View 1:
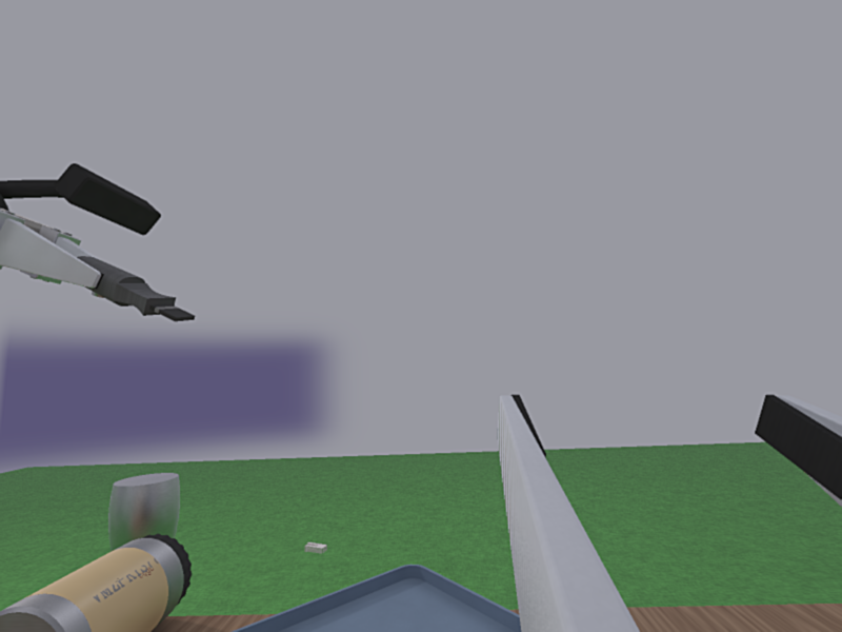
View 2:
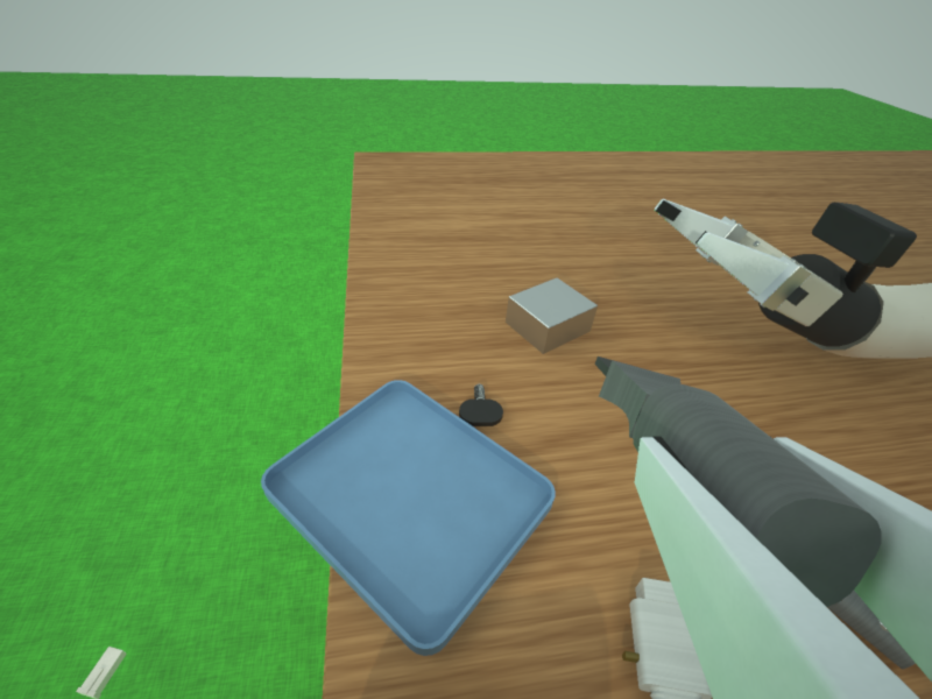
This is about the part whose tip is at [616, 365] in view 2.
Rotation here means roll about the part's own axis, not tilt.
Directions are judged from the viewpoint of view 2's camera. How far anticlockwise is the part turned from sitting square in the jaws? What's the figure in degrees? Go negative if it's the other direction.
-15.5

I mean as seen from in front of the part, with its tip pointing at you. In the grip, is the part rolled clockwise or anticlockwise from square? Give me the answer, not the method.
anticlockwise

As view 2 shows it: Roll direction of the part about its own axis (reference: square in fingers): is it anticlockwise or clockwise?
clockwise
